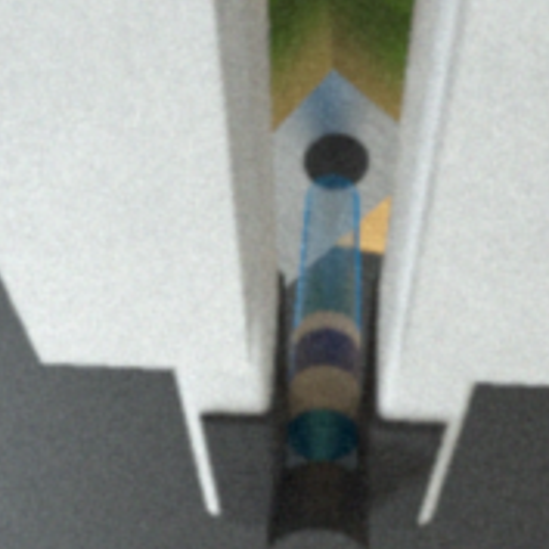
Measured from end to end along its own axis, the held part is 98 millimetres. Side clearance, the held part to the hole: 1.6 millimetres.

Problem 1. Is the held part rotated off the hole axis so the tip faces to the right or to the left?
right
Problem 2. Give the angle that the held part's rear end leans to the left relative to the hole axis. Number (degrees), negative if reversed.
+2.9
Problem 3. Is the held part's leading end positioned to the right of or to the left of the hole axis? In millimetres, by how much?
1.3 mm left
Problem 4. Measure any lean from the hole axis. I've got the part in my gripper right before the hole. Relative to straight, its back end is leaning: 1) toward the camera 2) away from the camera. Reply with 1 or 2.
1
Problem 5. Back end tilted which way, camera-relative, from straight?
Toward the camera.
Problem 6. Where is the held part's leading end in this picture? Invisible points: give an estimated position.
(332, 199)
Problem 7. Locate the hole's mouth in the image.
(336, 162)
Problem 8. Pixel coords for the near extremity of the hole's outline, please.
(334, 132)
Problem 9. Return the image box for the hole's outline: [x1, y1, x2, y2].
[302, 132, 369, 190]
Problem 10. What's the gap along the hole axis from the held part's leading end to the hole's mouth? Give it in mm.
10.5 mm
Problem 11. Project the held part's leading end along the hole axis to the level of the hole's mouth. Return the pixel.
(330, 165)
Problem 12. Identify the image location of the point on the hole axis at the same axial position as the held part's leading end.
(338, 195)
